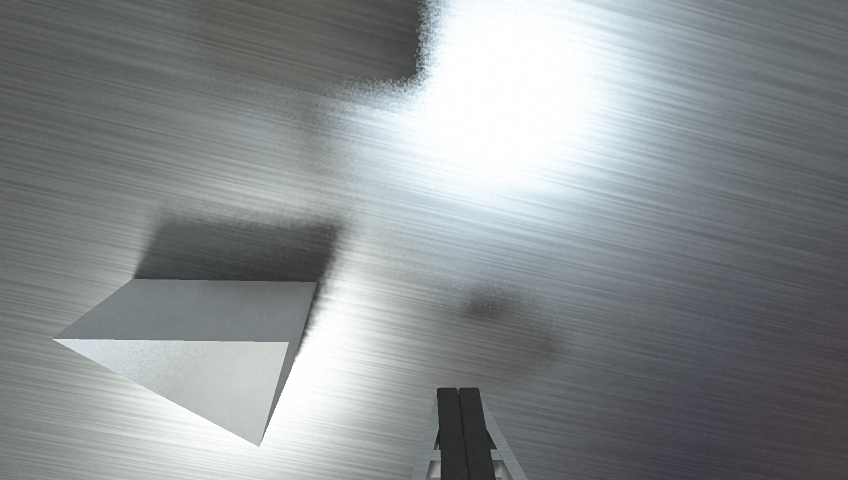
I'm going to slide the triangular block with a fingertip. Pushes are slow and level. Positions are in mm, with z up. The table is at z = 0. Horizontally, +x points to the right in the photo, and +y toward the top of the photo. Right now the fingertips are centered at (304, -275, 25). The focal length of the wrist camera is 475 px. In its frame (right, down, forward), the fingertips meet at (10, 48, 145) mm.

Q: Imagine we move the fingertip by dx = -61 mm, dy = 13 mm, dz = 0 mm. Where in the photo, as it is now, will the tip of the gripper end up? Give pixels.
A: (251, 360)

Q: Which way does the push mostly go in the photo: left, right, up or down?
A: left

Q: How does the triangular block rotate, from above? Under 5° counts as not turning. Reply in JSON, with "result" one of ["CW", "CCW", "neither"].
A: {"result": "neither"}
